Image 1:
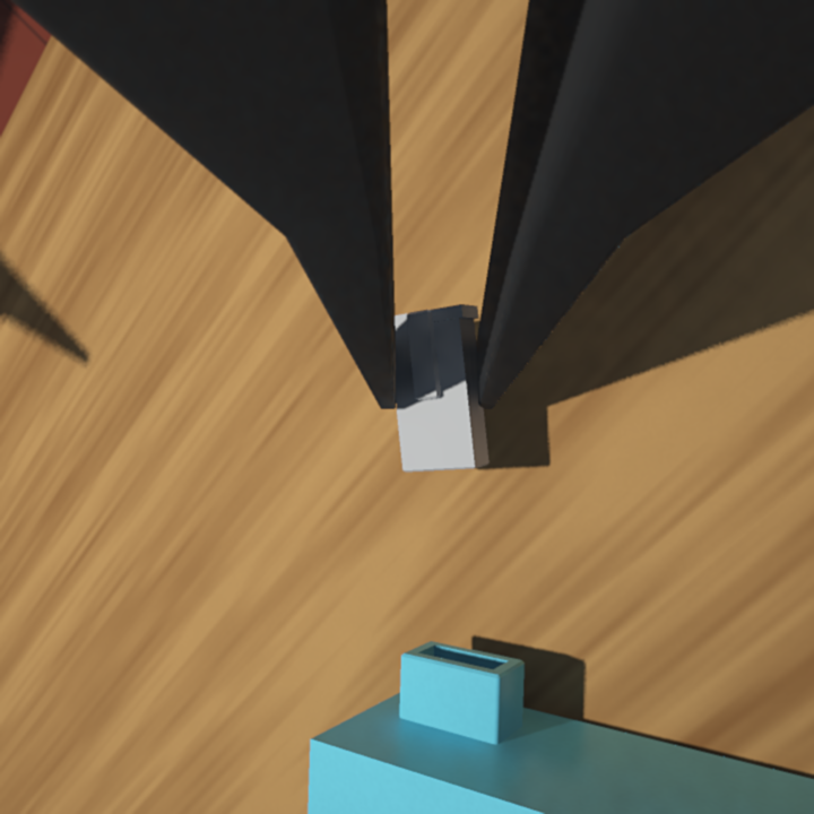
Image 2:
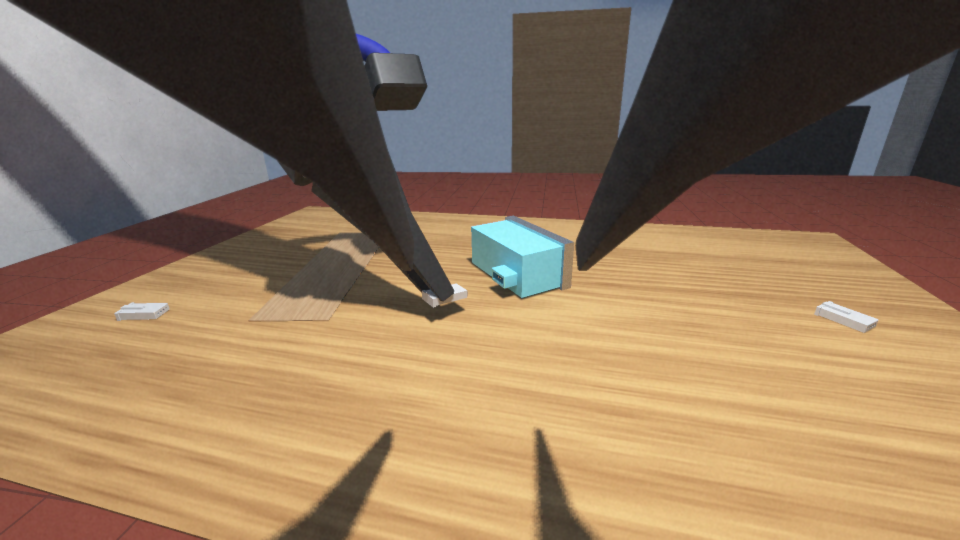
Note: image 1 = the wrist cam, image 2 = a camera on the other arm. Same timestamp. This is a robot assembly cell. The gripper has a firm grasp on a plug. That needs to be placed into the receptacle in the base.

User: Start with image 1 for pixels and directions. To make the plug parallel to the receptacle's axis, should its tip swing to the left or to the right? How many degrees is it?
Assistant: Left, 8°

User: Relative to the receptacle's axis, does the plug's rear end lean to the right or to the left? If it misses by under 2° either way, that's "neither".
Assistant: Left

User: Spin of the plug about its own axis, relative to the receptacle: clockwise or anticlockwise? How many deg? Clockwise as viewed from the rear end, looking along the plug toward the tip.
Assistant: Anticlockwise, 1°

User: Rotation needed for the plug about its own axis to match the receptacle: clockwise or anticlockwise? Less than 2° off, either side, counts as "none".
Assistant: none

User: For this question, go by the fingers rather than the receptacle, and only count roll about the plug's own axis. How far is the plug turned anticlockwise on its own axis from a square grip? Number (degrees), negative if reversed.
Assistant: -32

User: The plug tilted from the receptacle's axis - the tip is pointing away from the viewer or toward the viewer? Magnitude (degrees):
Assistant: Away, 1°

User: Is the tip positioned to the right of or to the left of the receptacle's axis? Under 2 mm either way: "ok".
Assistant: Left

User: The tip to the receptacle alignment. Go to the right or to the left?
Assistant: Right

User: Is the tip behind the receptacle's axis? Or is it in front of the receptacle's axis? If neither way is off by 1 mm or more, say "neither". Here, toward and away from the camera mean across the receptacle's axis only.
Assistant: Behind

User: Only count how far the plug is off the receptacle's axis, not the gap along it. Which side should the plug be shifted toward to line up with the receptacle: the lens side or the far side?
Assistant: the lens side

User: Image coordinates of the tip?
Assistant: (445, 468)

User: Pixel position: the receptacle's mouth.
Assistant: (462, 656)

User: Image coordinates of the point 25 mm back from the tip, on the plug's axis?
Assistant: (429, 313)

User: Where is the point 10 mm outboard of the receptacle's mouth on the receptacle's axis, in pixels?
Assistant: (464, 593)

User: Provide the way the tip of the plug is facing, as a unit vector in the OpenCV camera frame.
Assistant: [0.10, 0.99, 0.00]

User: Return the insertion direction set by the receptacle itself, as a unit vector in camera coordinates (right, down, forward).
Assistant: [-0.03, 1.00, 0.00]

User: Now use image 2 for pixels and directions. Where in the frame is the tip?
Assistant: (462, 290)

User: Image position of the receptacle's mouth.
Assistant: (497, 278)

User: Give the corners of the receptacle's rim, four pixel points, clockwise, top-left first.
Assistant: (492, 271), (502, 278), (502, 285), (492, 278)

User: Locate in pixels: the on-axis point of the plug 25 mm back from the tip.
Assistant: (427, 298)

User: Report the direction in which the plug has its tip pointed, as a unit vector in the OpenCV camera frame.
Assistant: [0.82, -0.18, 0.55]

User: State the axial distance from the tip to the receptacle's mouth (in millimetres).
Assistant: 29.3 mm

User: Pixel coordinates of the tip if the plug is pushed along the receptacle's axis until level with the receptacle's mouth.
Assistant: (500, 280)

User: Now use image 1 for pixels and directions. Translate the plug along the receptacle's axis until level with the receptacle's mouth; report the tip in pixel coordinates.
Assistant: (439, 651)

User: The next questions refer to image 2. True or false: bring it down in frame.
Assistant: False

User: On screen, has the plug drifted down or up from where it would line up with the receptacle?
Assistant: Down

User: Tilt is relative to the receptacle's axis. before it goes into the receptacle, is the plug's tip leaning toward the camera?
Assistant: no

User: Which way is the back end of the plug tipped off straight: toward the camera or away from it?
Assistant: The back end is tipped toward the camera.

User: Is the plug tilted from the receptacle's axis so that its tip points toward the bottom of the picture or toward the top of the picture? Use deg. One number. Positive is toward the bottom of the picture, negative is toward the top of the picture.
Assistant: 1
